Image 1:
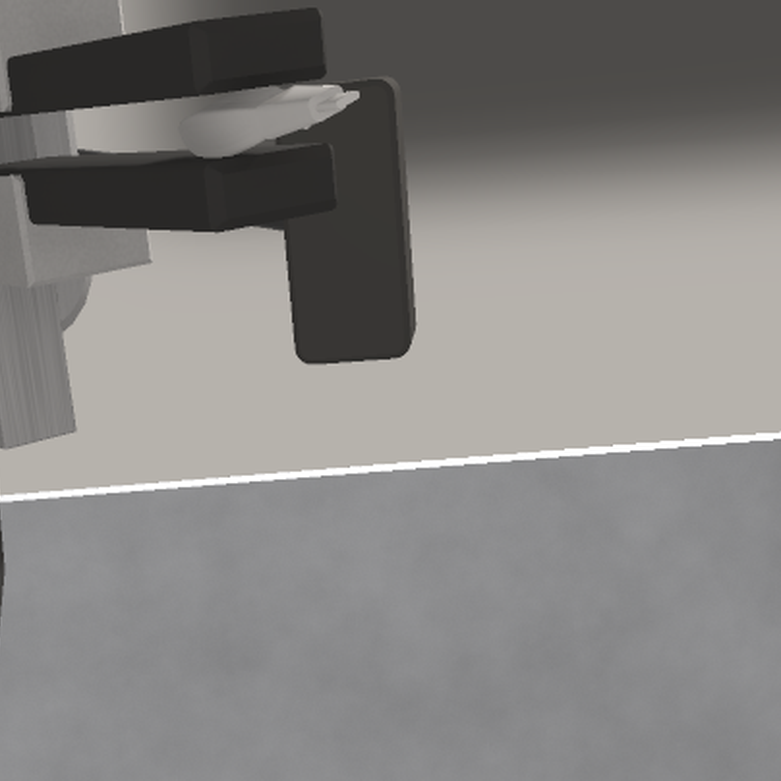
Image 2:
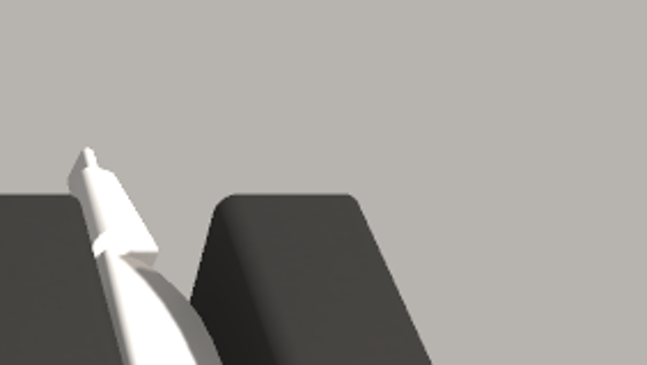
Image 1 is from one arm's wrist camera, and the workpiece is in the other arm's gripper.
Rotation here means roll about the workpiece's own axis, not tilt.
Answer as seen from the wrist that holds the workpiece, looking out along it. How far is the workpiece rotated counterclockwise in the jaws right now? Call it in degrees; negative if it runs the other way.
-18.2
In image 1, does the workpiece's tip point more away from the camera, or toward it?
toward
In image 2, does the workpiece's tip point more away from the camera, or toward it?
away
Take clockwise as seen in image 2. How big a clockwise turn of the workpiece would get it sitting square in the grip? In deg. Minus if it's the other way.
-18.2
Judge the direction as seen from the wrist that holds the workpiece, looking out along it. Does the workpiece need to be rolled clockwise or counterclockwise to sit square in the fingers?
counterclockwise
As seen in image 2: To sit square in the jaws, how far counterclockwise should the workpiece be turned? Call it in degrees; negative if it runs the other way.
18.2
